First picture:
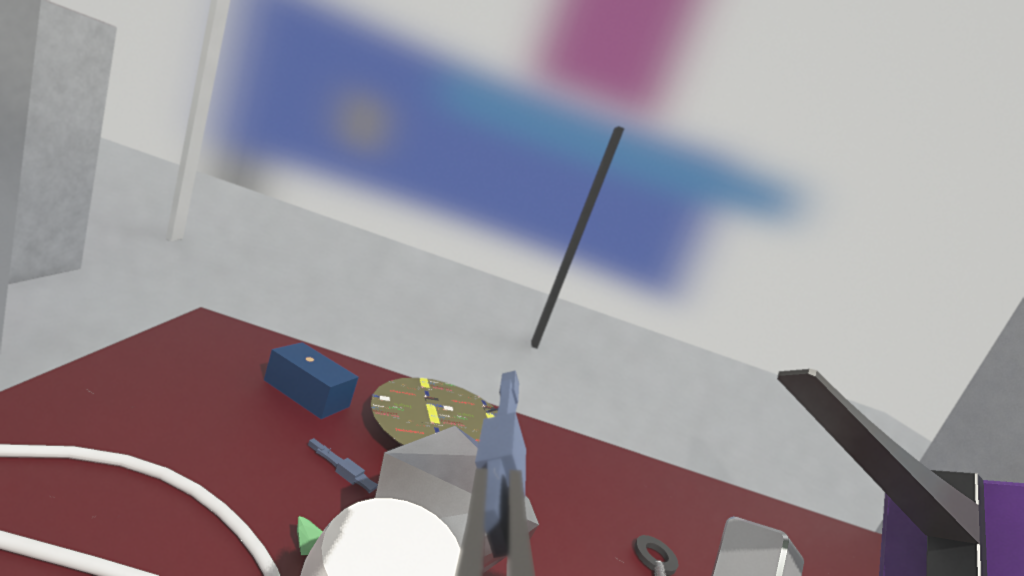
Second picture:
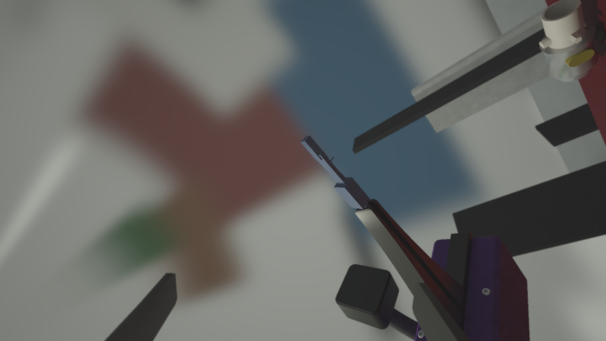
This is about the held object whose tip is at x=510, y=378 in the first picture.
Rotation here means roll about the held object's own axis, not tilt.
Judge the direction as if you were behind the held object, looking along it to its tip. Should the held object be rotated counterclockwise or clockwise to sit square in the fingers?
clockwise
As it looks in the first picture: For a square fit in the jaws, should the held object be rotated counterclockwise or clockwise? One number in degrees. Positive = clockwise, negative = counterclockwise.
17
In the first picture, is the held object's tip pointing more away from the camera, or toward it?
away
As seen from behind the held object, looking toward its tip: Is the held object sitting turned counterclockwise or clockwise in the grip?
counterclockwise
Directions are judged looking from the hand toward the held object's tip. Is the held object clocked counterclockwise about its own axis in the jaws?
yes
